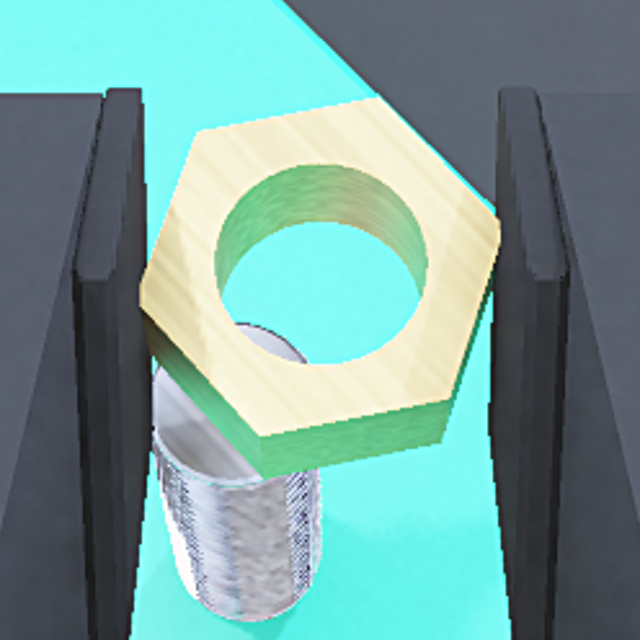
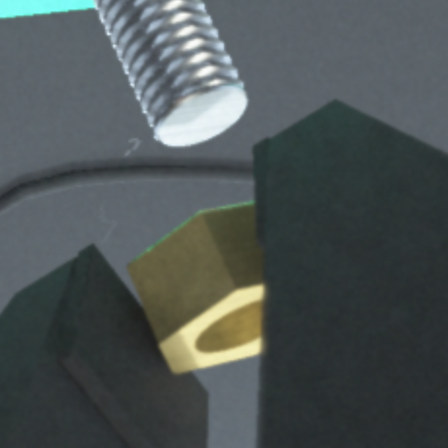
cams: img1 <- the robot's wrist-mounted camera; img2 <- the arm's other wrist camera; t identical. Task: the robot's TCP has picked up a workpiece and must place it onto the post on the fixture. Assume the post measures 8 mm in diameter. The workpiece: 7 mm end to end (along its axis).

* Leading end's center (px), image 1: [320, 317]
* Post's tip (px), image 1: [232, 401]
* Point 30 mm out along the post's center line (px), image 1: [204, 144]
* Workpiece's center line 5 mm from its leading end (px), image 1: [320, 277]
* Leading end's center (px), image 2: [210, 247]
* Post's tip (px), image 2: [203, 118]
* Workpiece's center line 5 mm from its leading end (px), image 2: [237, 303]
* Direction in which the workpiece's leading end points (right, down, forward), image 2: [-0.39, -0.85, 0.36]
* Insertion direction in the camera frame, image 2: [-0.40, -0.85, 0.35]
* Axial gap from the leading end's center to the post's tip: 9.1 mm
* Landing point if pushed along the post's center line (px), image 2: [164, 148]
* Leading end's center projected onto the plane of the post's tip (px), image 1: [320, 382]
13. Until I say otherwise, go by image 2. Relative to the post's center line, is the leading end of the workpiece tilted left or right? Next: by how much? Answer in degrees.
0 degrees
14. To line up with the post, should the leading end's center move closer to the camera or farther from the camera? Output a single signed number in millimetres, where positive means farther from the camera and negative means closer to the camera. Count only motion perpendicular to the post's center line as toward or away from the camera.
-1.8
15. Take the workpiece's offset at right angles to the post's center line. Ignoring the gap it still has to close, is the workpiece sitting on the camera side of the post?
No
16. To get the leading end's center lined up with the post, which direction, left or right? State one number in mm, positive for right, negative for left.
3.6
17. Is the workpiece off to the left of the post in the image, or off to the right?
It's off to the left.
